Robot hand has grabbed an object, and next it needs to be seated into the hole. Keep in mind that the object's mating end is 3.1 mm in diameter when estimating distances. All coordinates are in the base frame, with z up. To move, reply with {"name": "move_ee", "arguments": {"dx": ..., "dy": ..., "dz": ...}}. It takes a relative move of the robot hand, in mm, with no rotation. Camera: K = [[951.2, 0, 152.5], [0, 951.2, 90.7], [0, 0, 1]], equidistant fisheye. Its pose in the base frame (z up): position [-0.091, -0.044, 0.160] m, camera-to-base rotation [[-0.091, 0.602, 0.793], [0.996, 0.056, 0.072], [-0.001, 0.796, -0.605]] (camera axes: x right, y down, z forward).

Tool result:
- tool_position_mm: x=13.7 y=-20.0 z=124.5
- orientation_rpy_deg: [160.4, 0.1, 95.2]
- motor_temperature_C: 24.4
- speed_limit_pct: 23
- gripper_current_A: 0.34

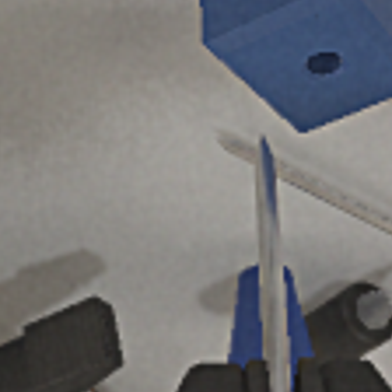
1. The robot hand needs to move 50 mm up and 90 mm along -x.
{"name": "move_ee", "arguments": {"dx": -90.0, "dy": 0.0, "dz": 50.0}}
